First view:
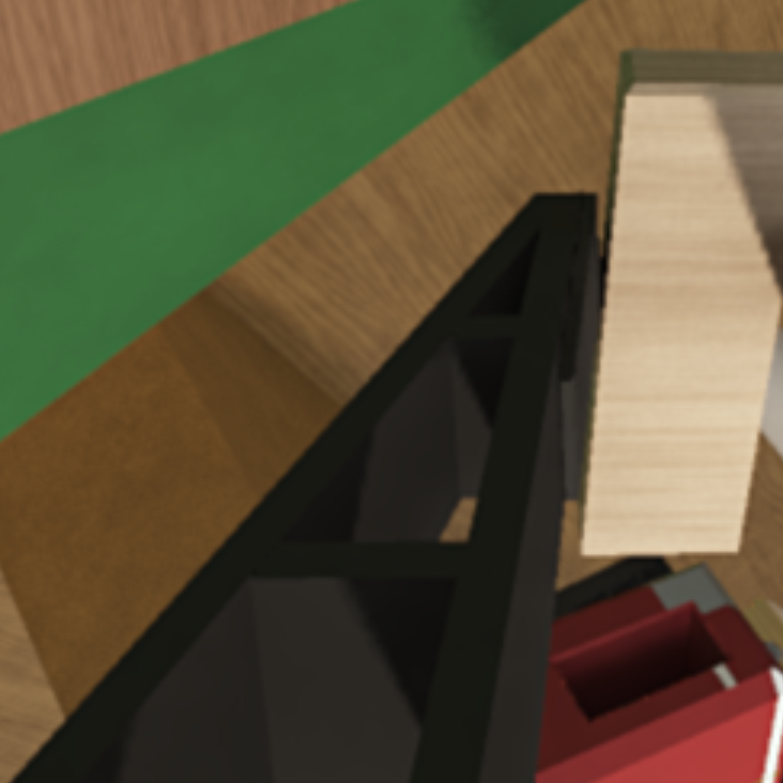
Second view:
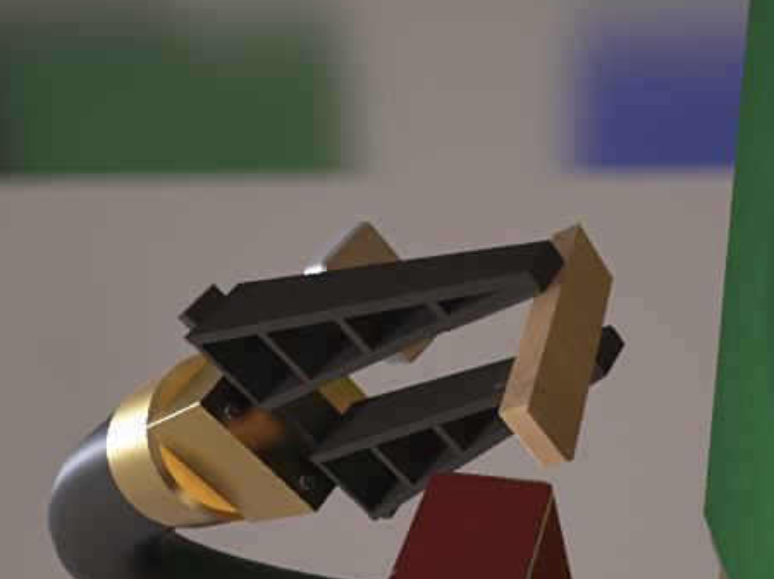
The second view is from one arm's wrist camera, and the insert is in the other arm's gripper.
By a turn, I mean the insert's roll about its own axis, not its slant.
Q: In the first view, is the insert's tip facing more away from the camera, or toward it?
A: Away

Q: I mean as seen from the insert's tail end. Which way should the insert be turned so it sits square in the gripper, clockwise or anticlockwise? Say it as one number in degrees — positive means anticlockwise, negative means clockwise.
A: -6.3

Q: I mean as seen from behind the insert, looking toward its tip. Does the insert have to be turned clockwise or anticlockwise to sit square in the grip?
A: Clockwise

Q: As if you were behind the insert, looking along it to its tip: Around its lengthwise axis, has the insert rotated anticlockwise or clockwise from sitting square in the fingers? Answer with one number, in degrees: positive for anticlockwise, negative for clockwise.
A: 6.3

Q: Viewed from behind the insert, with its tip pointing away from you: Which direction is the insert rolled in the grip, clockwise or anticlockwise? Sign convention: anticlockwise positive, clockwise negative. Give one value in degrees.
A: 6.3
